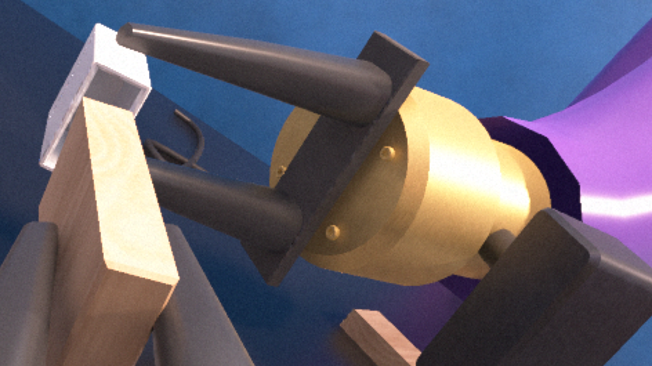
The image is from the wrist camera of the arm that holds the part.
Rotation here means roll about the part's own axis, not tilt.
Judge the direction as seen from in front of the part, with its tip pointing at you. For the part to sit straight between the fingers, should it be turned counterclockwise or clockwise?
Clockwise
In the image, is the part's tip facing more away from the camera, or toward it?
Away
